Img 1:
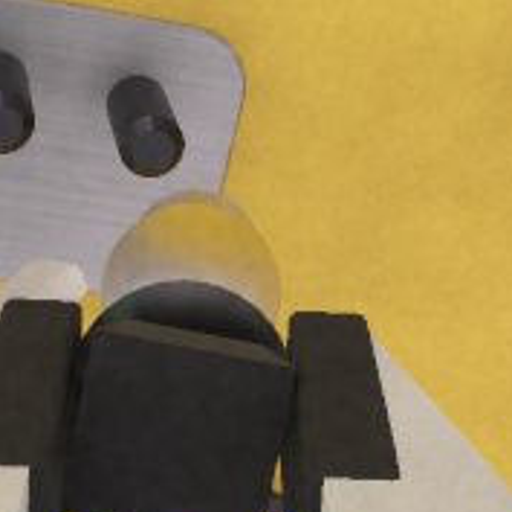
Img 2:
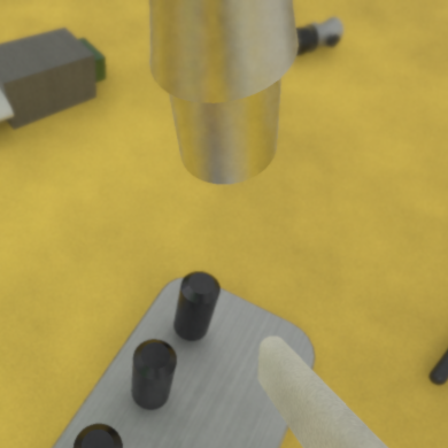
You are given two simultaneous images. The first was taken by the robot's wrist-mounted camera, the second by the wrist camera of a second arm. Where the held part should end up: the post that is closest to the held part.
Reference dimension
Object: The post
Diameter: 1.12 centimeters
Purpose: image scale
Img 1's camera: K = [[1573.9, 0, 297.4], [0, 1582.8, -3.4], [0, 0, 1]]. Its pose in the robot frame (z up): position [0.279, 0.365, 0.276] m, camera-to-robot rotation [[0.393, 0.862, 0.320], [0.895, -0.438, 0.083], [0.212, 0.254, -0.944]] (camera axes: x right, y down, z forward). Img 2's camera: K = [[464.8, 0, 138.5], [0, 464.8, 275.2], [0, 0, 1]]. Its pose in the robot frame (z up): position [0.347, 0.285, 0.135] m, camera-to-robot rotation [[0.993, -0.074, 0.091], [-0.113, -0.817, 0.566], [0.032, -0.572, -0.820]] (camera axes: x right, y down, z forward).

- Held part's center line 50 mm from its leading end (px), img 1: (184, 360)
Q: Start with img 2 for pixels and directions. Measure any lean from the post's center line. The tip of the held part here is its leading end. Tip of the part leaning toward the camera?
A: No
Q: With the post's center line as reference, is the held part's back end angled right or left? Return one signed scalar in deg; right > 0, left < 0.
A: -12
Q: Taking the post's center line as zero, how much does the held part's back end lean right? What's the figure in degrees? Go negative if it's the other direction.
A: -12
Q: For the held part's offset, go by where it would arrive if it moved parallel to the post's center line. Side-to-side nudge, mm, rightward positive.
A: 1.6 mm
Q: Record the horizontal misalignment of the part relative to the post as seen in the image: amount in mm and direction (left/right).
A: 1.6 mm left
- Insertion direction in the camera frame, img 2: [-0.03, 0.57, 0.82]
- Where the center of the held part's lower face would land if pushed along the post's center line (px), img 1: (153, 141)
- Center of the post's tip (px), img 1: (153, 150)
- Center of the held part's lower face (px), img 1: (195, 255)
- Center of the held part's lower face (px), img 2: (227, 147)
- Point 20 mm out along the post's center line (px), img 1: (169, 195)
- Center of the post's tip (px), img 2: (201, 283)
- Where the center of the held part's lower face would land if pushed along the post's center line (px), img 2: (196, 281)
